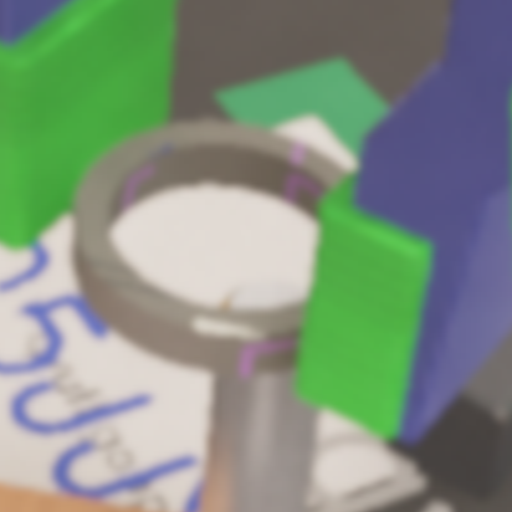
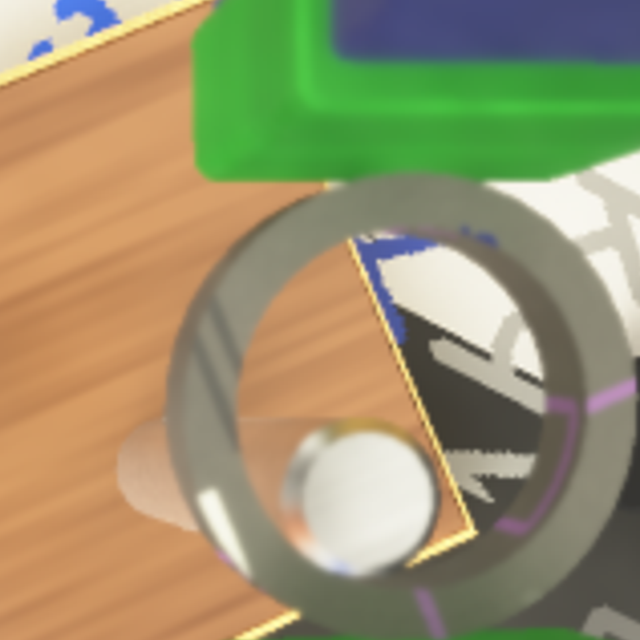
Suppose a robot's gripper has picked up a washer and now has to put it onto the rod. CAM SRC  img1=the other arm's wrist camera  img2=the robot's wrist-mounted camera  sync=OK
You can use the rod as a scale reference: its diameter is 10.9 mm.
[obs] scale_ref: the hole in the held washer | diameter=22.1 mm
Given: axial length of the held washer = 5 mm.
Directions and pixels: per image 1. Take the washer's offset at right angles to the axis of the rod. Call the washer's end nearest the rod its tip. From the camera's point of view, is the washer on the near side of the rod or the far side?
The far side.

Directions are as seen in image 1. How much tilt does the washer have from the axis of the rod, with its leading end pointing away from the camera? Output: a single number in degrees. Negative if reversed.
1
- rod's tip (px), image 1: (276, 311)
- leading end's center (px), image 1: (224, 267)
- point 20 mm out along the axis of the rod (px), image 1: (297, 138)
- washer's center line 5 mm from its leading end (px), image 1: (230, 226)
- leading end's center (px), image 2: (381, 405)
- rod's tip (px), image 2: (367, 499)
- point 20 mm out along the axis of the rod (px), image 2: (504, 521)
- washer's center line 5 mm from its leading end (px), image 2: (411, 409)
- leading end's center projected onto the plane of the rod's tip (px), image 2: (371, 406)
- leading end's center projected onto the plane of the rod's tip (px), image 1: (223, 281)
